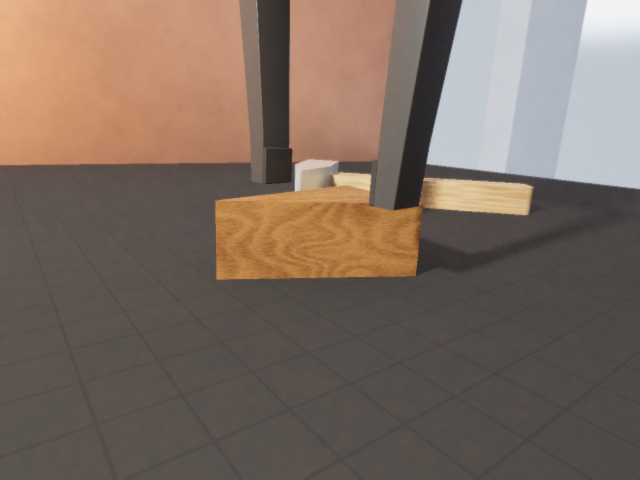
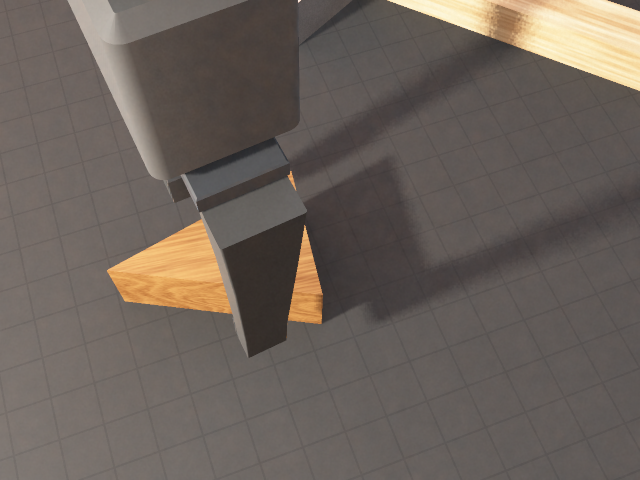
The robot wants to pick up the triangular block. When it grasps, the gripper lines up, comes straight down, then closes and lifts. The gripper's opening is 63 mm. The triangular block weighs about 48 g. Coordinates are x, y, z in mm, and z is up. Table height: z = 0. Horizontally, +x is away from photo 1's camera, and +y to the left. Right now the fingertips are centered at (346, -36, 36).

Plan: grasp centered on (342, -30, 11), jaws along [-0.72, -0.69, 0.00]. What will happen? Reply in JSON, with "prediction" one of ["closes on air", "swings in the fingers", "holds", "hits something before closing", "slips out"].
{"prediction": "holds"}
